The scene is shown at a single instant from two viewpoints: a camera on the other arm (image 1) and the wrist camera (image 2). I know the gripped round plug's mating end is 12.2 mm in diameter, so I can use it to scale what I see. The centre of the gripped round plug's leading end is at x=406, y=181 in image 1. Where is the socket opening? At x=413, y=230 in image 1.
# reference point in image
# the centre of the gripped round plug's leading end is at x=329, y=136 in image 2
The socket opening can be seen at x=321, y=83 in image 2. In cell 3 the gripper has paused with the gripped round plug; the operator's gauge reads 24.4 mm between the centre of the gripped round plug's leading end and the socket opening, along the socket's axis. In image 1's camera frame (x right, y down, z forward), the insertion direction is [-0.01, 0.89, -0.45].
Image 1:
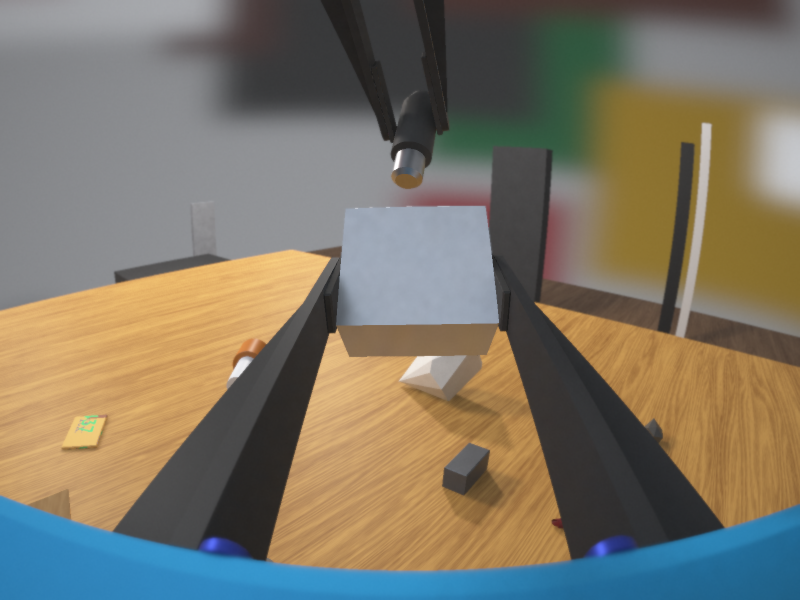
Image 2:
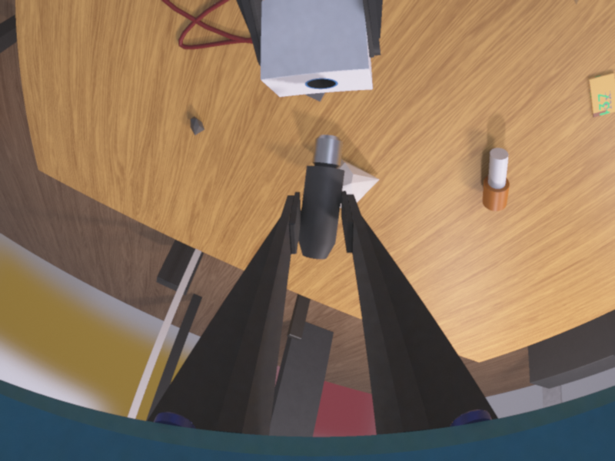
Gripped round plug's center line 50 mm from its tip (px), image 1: x=421, y=103
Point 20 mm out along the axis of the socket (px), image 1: x=412, y=187
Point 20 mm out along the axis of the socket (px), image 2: x=322, y=126
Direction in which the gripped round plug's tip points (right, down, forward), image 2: [0.12, -0.99, -0.12]
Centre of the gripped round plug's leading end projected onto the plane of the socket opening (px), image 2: x=327, y=84
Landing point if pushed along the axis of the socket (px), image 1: x=406, y=232
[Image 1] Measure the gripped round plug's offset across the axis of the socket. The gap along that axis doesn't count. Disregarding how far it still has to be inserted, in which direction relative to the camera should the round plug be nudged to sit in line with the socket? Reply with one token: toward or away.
toward
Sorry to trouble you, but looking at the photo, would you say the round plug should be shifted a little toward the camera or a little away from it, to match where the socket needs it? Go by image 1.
toward
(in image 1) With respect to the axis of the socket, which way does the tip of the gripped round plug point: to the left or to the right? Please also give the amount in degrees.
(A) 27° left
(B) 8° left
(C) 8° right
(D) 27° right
B
